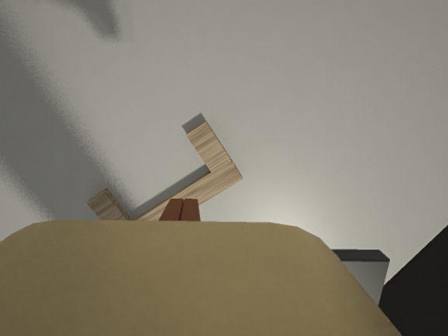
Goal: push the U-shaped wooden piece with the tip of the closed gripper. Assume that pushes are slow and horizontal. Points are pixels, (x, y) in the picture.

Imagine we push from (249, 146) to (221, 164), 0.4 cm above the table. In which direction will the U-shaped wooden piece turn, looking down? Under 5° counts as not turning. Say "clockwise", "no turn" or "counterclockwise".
no turn
